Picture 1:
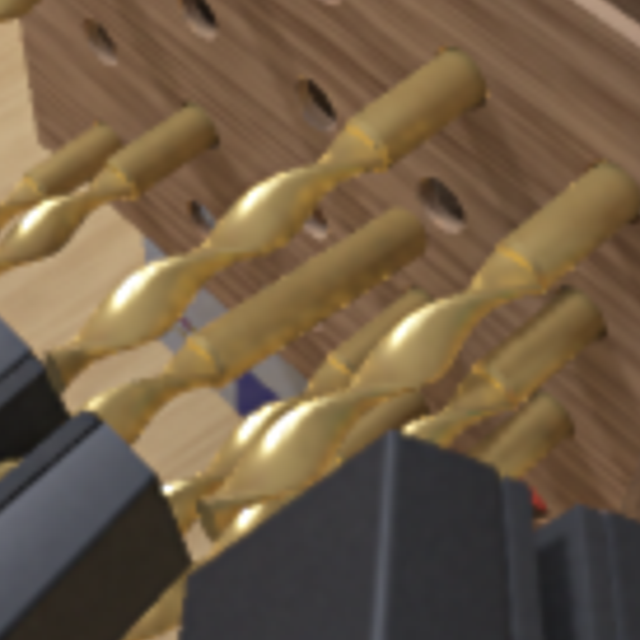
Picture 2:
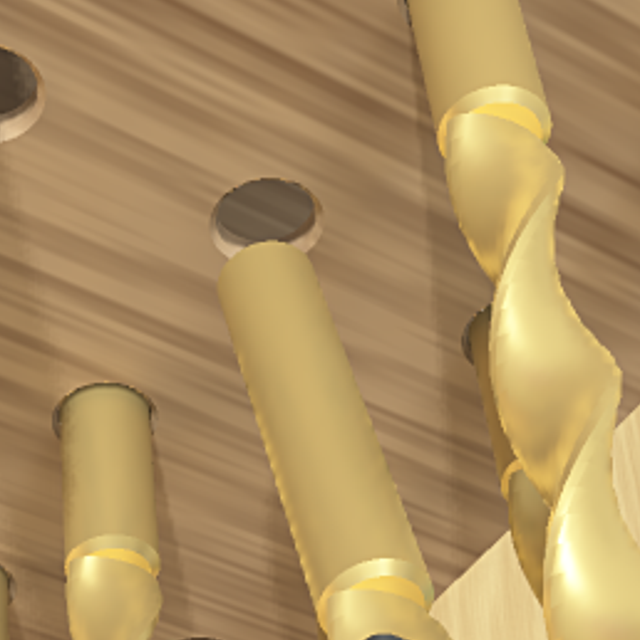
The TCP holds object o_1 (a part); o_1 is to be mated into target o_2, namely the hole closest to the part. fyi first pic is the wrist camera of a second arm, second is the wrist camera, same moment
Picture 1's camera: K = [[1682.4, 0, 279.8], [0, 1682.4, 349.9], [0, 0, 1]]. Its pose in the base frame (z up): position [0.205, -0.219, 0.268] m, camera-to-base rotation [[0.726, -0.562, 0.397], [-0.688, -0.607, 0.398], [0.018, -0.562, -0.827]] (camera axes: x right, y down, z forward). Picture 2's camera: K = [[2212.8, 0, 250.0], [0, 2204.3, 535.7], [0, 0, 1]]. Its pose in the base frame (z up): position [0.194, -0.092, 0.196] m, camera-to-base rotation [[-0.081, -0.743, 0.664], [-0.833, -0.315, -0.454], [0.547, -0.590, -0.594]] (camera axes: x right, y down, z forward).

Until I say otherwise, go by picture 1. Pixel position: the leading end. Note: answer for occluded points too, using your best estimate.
(409, 230)
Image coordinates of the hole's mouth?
(440, 205)
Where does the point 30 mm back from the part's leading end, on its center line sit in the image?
(207, 361)
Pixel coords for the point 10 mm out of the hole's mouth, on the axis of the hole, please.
(376, 254)
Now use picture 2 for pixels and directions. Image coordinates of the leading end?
(264, 278)
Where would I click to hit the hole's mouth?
(266, 223)
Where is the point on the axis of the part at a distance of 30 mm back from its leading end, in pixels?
(374, 601)
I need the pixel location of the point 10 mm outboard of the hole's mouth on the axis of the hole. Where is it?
(281, 332)
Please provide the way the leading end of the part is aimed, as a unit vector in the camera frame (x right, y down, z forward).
[-0.18, -0.64, 0.75]
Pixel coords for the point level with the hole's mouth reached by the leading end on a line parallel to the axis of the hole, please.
(258, 229)
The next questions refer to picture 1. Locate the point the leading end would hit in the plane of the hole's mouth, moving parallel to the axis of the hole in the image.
(438, 208)
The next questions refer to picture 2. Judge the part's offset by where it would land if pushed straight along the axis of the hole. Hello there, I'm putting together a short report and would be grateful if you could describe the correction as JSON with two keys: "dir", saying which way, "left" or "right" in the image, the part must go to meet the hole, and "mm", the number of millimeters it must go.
{"dir": "right", "mm": 1}
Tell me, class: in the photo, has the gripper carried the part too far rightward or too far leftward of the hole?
It has carried it too far leftward.
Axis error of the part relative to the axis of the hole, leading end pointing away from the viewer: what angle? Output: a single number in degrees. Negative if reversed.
+7
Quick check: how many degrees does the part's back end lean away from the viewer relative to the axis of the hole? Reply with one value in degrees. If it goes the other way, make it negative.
-7
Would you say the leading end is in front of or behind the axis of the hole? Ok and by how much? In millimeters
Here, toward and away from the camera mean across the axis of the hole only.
0 mm
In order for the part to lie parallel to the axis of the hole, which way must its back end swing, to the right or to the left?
Left
